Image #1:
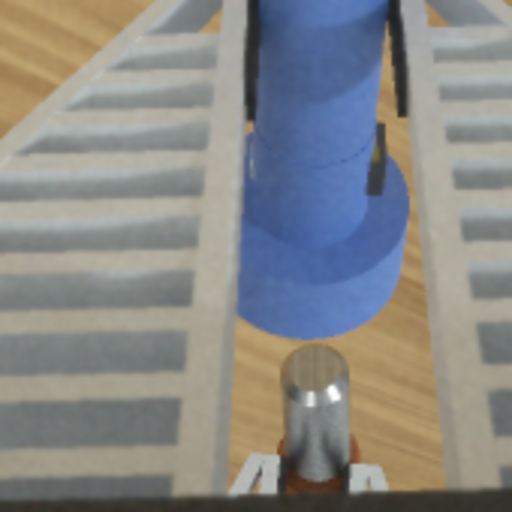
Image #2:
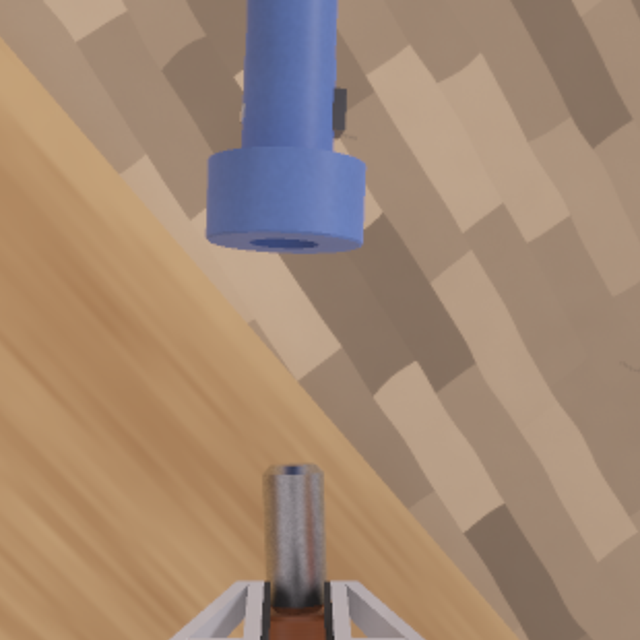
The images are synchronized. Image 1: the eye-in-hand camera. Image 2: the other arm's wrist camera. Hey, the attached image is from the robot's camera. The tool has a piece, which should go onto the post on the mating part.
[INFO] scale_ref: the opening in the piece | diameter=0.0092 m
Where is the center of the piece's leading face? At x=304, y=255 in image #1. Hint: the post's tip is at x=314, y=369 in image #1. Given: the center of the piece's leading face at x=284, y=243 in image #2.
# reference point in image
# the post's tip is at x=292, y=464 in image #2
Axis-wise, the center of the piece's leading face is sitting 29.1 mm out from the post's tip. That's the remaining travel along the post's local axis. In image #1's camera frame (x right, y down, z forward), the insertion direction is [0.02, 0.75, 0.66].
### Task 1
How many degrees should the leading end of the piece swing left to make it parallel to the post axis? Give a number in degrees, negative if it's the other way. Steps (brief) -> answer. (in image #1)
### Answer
Leading end at x=304, y=255
30 mm back along its center line: x=318, y=69
If it were straight, that would be at x=296, y=65
The difference has a component of 22.3 px right
At about 10.74 px/mm, that's 22.3 / 10.74 = 2.1 mm
Its back end leans asin(2.1 / 30) = 4° that way, so its leading end points left
Final answer: -4
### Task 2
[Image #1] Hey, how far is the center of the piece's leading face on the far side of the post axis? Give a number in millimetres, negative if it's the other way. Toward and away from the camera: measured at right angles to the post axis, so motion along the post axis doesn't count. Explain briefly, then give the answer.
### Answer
Image #1: leading end at x=304, y=255, post at x=314, y=369
Image #2: leading end at x=284, y=243, post at x=292, y=464
Let g be the gap along the axis, d the offset away from image #1's camera, and s the offset to the right in image #1
s ≈ -0.5 mm
In image #1 it looks 11.6 mm out along the axis: 0.52 g + 0.86 d = 11.6
In image #2 it looks 28.7 mm out along the axis: 1.0 g + 0.06 d + 0.01 s = 28.7
Solving: g = 28.9 mm, d = -4.0 mm
Final answer: -4.0
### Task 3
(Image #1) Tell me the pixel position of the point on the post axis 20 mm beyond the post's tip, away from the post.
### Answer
x=310, y=272
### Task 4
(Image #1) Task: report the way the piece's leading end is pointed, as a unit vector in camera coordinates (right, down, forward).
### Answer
[-0.05, 0.74, 0.67]
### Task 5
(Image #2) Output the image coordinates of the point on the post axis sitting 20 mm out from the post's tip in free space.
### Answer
x=286, y=316
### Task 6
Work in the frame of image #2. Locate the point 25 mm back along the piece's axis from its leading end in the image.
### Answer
x=290, y=45
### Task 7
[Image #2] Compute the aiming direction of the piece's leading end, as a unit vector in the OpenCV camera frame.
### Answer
[-0.04, 0.99, 0.10]
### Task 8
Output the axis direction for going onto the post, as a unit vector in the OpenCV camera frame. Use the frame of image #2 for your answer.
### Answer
[0.04, 1.00, 0.09]
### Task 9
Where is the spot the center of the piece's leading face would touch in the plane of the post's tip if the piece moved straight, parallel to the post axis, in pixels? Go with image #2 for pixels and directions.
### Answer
x=292, y=466
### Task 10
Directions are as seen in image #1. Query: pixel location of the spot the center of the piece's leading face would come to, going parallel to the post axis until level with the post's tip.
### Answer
x=311, y=400
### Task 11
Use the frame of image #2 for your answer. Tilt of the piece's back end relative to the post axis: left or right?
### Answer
right
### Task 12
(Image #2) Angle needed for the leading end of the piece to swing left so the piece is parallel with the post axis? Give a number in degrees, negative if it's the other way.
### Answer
-4
